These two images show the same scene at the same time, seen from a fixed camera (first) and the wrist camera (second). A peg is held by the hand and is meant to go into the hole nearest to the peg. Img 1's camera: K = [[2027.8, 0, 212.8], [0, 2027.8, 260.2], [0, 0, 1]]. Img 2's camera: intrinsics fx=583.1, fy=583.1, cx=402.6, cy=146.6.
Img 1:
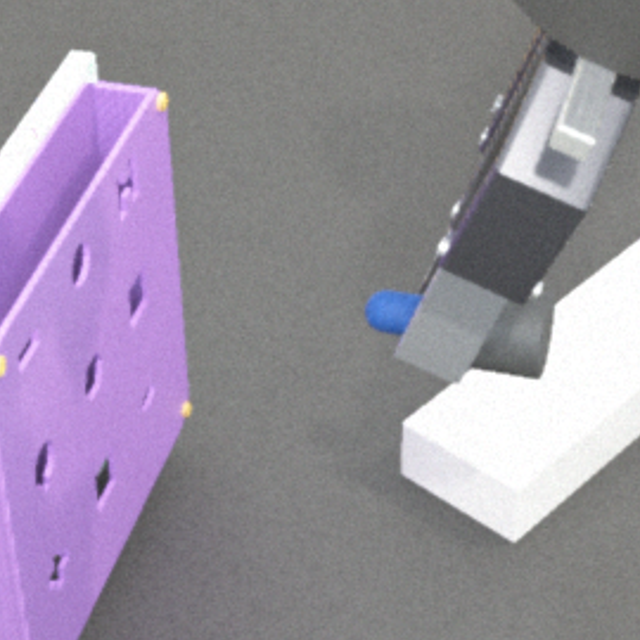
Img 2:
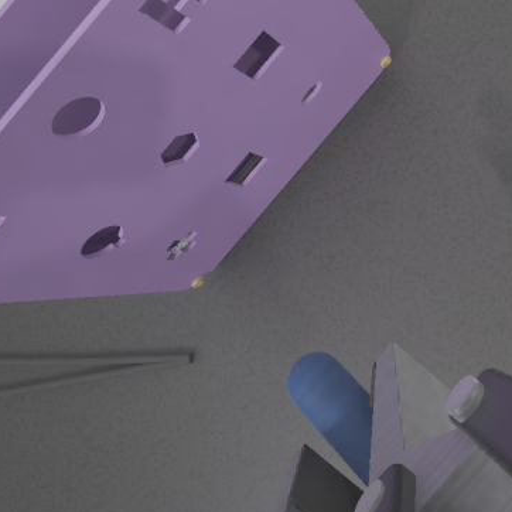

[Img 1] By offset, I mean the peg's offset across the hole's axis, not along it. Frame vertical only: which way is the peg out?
Toward the top
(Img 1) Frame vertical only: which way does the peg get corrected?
Toward the bottom
